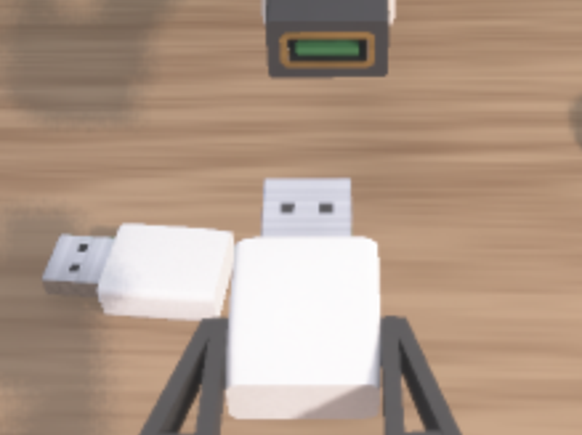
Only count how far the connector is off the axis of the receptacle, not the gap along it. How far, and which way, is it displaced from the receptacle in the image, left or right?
3 mm left

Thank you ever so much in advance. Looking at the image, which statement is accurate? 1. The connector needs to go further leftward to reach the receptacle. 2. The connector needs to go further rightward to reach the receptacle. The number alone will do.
2

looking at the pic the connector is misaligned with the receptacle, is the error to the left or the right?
to the left

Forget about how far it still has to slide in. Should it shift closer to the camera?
Yes

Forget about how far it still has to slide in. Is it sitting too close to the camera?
No

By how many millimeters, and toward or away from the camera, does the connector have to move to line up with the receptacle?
2 mm toward the camera.
